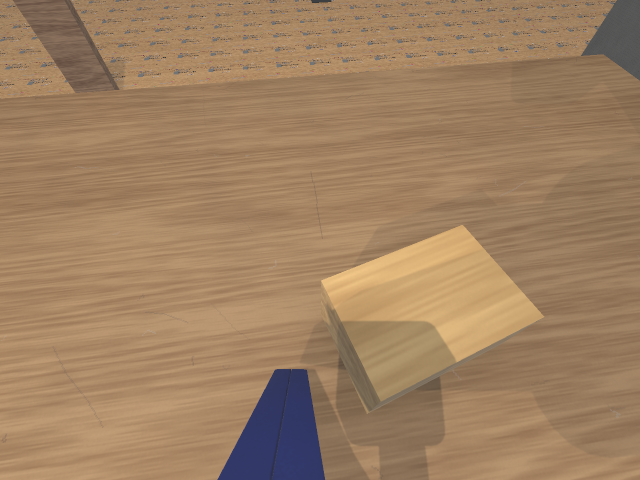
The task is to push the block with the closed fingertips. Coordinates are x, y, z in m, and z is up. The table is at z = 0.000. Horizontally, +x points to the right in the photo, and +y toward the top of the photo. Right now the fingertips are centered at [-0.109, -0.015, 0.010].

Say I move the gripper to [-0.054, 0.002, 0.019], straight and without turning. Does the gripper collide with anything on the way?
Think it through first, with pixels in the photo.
Path of the gripper's tip: [291, 377] to [451, 317]
Height above the table: 0.010 m to 0.019 m
After 0.015 m, a finger hits the block at [349, 354].
Answer: Yes.

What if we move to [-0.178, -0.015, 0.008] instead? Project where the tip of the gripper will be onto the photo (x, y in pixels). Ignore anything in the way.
[89, 379]

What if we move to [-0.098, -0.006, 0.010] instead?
[324, 351]

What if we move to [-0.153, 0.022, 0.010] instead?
[185, 279]

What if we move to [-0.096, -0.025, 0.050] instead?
[337, 390]

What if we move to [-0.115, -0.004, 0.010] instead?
[275, 345]
